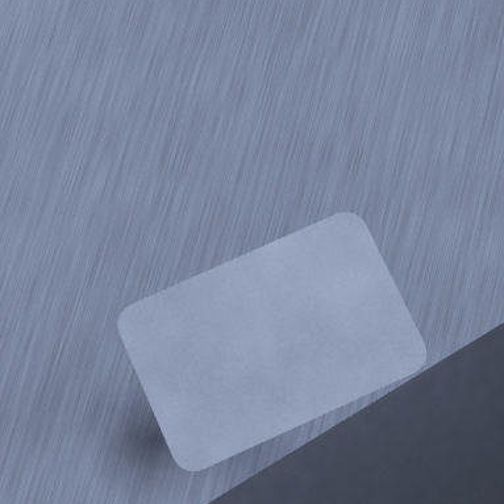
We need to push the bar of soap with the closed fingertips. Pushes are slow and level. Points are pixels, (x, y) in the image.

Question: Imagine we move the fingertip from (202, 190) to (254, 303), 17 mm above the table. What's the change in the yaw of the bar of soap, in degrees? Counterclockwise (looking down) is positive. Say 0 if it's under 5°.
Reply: 0
